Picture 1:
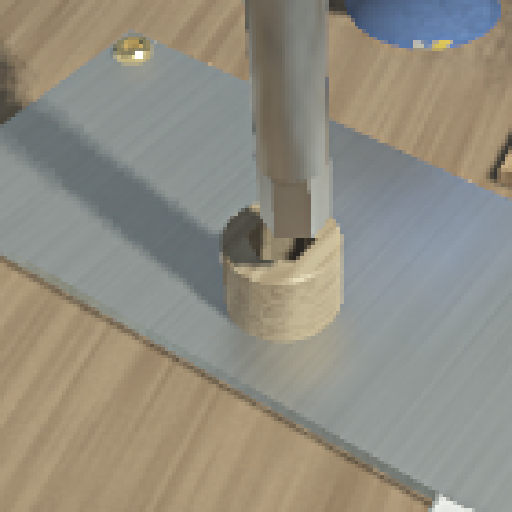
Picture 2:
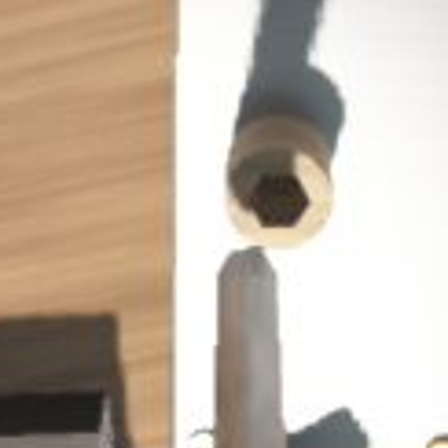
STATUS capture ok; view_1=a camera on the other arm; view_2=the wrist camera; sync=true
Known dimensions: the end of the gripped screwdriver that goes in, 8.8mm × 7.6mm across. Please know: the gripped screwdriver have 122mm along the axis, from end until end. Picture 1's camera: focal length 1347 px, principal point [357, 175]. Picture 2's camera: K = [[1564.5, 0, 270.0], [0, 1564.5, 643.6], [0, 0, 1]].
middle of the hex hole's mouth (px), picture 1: [280, 238]
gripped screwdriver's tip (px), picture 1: [295, 219]
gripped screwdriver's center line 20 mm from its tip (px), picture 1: [289, 89]
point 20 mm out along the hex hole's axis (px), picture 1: [275, 121]
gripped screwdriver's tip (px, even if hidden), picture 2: [247, 270]
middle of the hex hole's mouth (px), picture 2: [279, 201]
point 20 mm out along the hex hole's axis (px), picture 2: [280, 265]
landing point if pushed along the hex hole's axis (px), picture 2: [247, 238]
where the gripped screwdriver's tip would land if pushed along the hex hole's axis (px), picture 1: [297, 276]
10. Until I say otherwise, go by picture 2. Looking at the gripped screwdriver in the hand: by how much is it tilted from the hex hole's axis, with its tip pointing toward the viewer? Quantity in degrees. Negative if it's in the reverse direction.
-0.9
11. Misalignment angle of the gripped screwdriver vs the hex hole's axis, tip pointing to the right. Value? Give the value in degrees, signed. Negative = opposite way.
-0.6
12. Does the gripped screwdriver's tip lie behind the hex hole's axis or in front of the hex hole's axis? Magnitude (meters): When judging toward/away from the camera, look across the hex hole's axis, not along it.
0.006 m behind
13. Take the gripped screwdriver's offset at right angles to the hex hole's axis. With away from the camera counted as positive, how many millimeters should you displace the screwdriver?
-6 mm
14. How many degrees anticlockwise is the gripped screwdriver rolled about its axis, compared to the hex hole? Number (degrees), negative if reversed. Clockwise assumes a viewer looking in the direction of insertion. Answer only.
2.7
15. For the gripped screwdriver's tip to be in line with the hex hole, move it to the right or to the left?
right
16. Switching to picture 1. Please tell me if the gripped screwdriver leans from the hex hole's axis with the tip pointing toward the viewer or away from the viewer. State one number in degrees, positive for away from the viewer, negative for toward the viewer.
-1.0
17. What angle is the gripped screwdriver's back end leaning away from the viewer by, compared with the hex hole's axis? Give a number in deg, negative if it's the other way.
1.0
